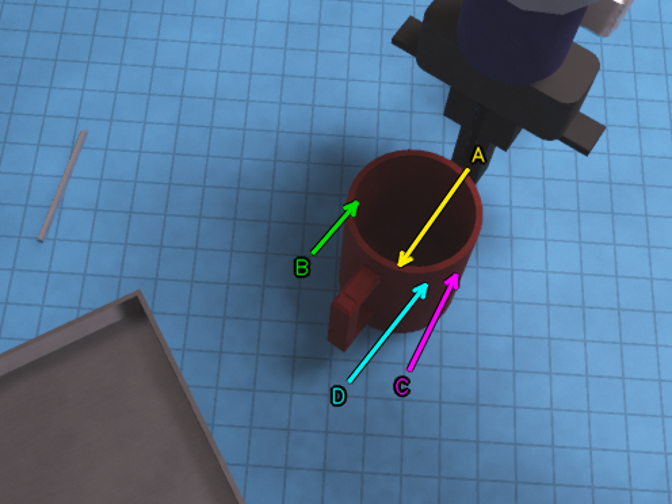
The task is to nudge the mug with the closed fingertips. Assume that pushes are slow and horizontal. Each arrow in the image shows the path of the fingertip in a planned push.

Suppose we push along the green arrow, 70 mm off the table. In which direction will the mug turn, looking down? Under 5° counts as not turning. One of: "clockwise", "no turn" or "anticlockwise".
clockwise
